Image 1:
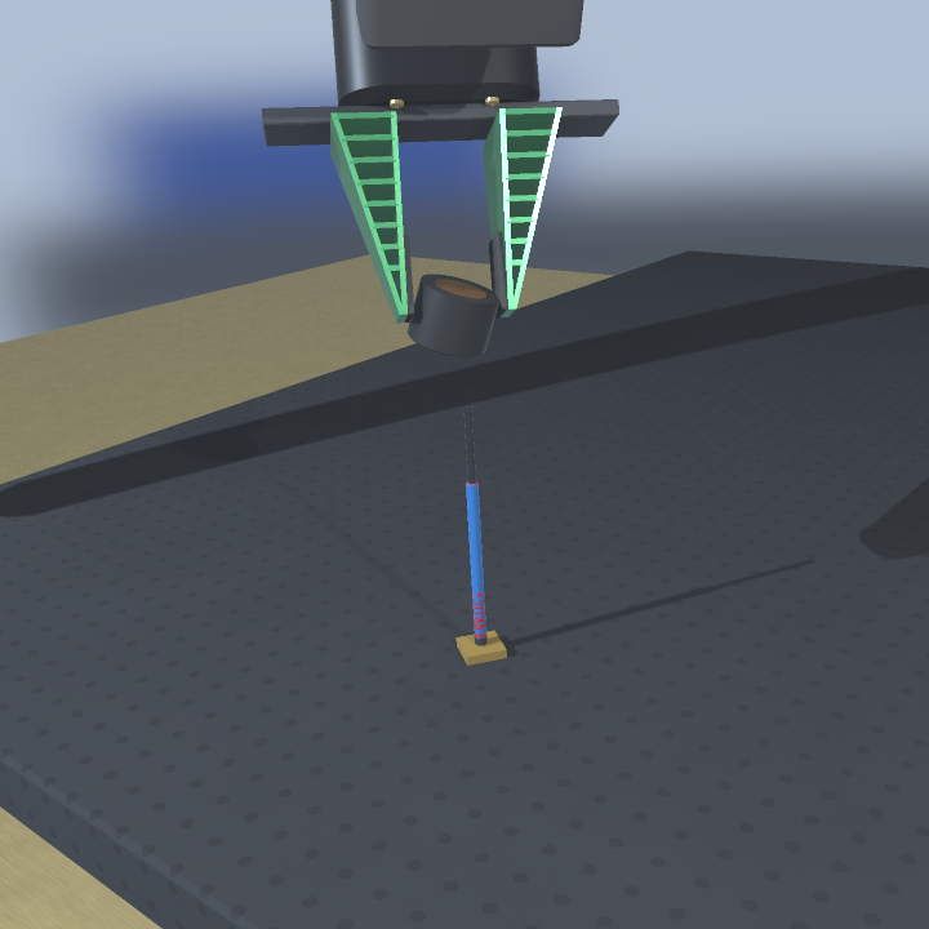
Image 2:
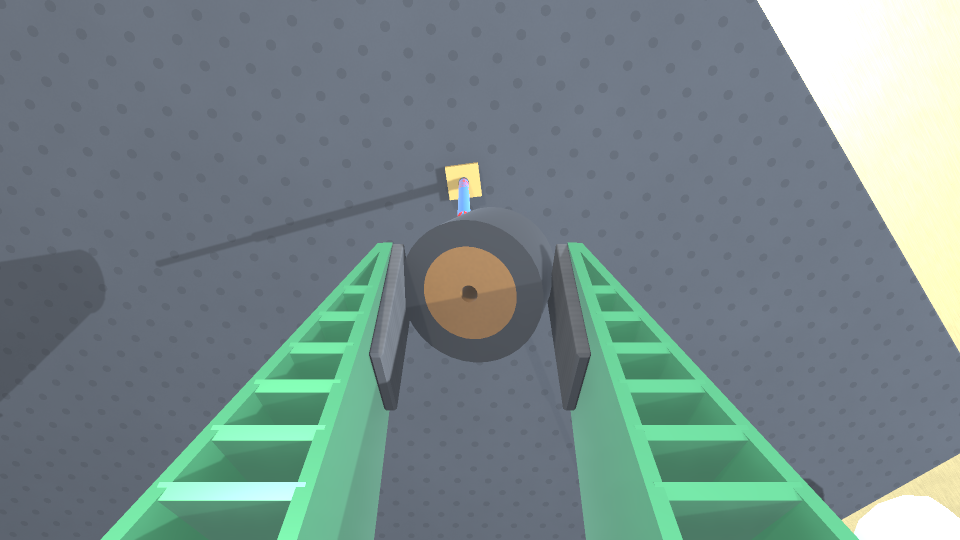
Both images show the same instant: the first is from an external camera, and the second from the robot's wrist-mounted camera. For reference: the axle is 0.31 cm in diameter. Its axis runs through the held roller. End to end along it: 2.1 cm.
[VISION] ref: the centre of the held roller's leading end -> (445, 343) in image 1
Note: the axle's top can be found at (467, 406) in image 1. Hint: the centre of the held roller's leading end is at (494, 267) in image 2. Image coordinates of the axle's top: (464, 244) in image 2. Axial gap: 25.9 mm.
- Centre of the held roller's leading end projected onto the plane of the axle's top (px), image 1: (449, 410)
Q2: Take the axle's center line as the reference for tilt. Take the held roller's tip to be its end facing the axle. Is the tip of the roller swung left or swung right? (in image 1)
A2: It's swung left.
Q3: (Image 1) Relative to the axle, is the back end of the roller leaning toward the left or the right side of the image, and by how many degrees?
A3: Toward the right side, 18.2 degrees
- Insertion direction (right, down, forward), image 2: [-0.04, -0.36, 0.93]
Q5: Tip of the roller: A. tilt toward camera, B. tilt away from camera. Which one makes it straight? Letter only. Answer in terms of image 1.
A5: A
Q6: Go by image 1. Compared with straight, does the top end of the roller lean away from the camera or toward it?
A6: toward
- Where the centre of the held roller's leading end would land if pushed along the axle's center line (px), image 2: (488, 236)
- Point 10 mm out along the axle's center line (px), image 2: (464, 256)
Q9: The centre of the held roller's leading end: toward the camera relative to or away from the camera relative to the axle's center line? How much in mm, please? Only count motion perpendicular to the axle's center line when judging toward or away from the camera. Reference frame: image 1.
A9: 3.4 mm toward
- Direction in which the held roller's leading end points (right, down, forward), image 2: [0.27, -0.25, 0.93]
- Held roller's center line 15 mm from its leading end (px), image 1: (456, 304)
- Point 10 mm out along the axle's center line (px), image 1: (466, 381)
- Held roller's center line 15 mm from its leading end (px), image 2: (477, 285)
